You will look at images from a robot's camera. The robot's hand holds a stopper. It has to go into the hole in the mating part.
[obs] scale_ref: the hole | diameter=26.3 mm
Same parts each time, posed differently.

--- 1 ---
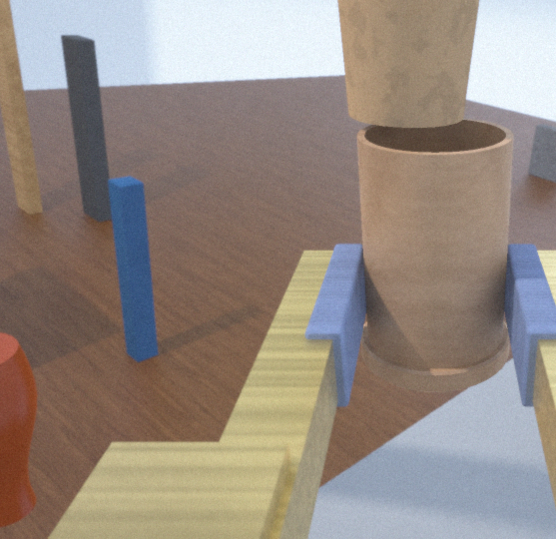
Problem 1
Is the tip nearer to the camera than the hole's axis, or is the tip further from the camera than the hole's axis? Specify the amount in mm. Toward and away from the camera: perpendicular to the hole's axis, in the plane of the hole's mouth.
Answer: further, 8.7 mm
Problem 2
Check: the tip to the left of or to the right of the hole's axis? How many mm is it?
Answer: left, 5.5 mm
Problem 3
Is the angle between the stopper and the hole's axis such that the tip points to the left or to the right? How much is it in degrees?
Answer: left, 2.2 degrees
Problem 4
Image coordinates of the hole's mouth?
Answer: (435, 133)
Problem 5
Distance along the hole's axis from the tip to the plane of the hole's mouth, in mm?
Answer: 1.6 mm

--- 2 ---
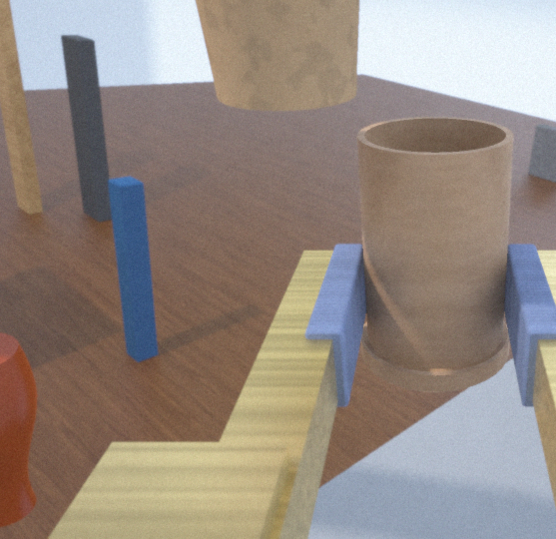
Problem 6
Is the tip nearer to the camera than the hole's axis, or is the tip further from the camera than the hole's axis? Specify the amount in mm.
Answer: nearer, 6.8 mm
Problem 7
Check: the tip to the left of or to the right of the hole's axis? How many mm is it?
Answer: left, 25.3 mm
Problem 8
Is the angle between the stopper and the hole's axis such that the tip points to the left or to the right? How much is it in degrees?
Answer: left, 0.6 degrees
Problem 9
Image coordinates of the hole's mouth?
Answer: (435, 133)
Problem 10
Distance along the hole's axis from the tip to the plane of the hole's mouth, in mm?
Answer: 9.0 mm

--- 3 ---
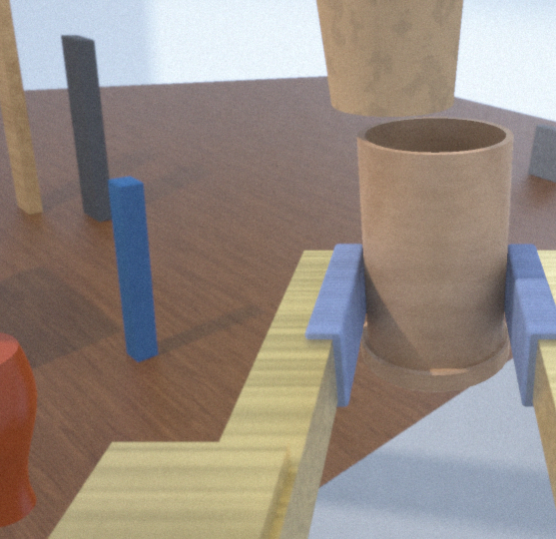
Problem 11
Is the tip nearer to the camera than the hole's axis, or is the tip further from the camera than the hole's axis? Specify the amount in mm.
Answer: further, 2.5 mm
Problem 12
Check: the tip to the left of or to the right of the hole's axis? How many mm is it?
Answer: left, 7.8 mm
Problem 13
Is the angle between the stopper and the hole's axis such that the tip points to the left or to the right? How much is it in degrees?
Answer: left, 0.1 degrees
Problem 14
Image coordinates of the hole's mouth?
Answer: (435, 133)
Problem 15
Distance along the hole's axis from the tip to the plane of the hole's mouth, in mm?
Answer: 5.3 mm

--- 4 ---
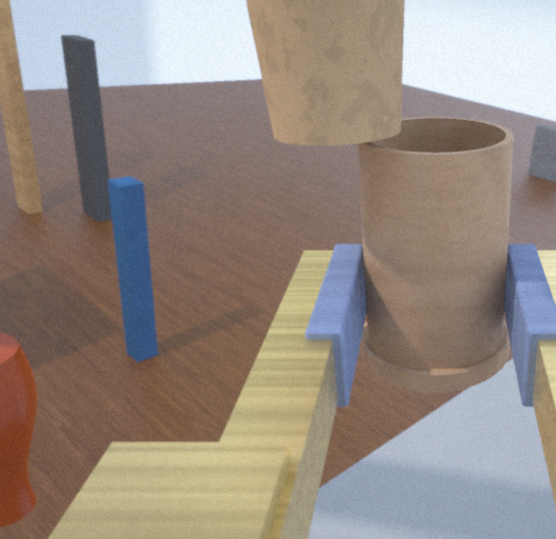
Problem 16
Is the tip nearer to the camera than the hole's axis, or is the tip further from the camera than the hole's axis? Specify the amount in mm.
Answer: nearer, 2.5 mm
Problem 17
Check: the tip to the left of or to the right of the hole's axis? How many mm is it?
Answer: left, 17.7 mm
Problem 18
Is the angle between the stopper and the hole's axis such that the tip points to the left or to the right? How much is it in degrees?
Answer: right, 1.4 degrees
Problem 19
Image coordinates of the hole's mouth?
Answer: (435, 133)
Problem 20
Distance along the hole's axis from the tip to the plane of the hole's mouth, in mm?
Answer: 1.1 mm

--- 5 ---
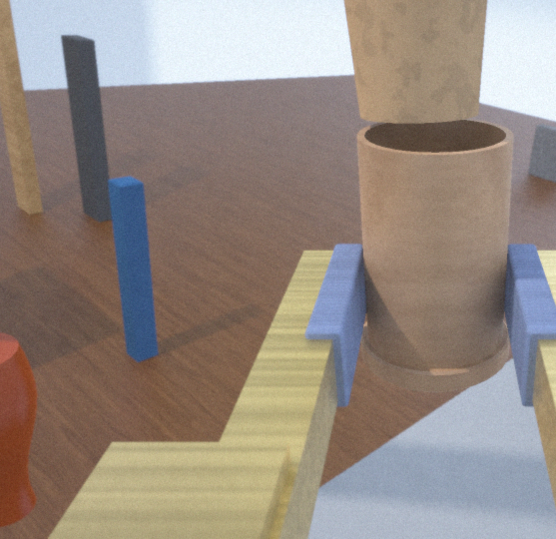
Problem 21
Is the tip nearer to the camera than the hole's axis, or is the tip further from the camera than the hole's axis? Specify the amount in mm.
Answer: further, 4.9 mm
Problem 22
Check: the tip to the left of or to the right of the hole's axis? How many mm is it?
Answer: left, 2.9 mm
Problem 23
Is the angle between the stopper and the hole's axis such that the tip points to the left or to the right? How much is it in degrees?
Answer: right, 1.2 degrees
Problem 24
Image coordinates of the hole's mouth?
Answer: (435, 133)
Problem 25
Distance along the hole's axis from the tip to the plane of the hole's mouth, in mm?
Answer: 2.5 mm

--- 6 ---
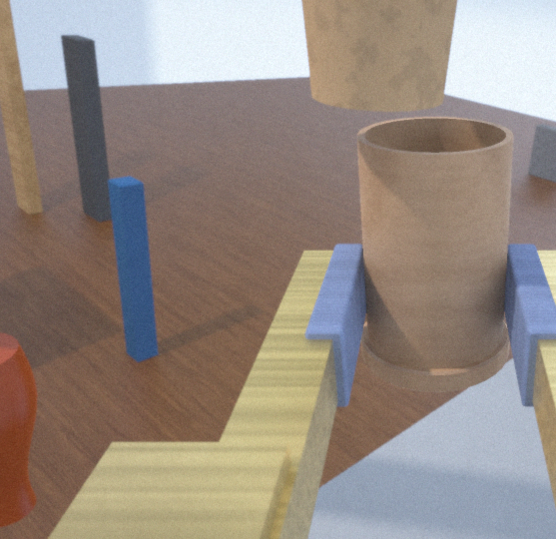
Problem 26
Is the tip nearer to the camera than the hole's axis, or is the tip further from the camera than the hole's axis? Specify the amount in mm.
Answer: nearer, 5.1 mm
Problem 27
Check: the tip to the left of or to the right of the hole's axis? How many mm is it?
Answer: left, 10.1 mm
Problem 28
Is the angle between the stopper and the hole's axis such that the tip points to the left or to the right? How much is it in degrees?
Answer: left, 3.3 degrees
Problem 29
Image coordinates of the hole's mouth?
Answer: (435, 133)
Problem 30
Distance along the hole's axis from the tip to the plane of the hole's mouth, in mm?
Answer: 7.7 mm
